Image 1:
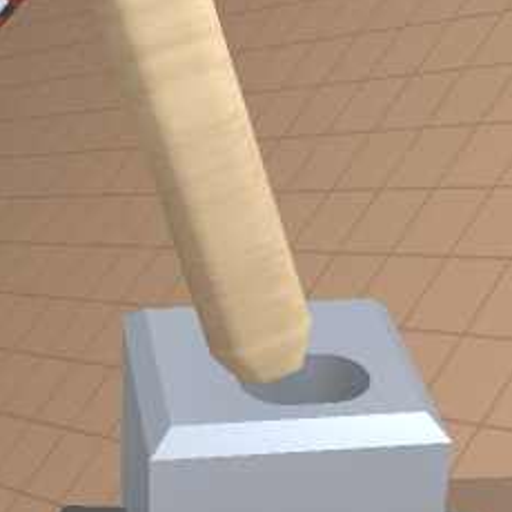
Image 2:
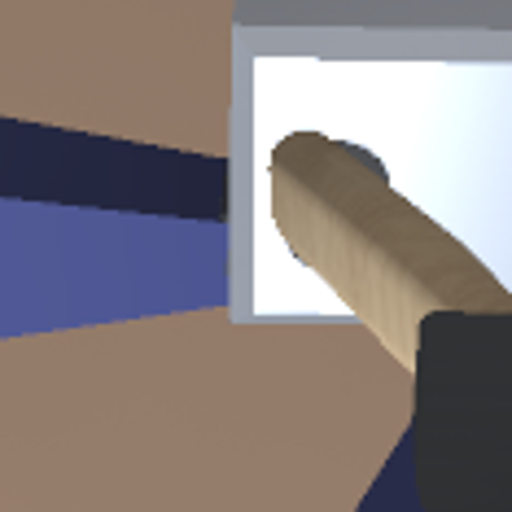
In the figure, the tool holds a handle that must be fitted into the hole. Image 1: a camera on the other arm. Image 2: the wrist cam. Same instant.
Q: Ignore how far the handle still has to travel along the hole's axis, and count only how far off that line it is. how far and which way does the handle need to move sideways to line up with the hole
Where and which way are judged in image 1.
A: 3.3 mm right

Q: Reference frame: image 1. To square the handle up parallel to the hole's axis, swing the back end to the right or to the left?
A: right

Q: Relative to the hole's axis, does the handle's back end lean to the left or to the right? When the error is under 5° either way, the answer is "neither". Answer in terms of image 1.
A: left

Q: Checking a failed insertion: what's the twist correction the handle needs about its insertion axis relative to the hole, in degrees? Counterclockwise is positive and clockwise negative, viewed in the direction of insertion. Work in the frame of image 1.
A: -4°

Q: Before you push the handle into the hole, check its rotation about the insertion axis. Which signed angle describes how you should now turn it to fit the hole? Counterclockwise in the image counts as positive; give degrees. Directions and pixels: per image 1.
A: -4°

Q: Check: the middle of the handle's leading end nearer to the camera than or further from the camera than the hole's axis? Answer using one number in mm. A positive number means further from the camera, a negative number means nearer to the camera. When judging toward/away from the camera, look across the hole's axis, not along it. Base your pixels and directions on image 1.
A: -4.2

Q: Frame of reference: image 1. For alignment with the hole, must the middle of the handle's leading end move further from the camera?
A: yes

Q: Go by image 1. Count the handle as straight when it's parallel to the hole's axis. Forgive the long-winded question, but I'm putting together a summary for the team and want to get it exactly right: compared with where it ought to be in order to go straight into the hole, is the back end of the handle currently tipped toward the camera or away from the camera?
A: Away

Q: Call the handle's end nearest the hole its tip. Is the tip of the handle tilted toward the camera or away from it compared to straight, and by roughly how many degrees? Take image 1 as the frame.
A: Toward the camera, 8°

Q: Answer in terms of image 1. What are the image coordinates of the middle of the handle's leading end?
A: x=272, y=372

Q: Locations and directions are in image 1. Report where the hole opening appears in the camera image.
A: x=304, y=378

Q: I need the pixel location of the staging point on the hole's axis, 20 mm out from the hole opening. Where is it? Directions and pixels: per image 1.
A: x=314, y=203

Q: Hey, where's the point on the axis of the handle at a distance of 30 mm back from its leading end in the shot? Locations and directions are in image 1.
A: x=182, y=92

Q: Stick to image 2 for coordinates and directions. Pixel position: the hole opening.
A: x=336, y=208

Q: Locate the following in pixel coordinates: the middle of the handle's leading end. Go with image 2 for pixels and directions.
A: x=299, y=181

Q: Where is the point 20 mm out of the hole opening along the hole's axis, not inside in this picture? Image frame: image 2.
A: x=331, y=312

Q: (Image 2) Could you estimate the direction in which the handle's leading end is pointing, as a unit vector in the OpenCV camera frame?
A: [-0.23, -0.04, 0.97]

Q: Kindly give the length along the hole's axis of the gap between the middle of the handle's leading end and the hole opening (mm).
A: 3.0 mm

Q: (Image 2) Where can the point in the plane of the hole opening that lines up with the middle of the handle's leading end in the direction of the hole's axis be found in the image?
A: x=300, y=167

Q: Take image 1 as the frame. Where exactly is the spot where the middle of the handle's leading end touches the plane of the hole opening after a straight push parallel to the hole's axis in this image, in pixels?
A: x=271, y=397
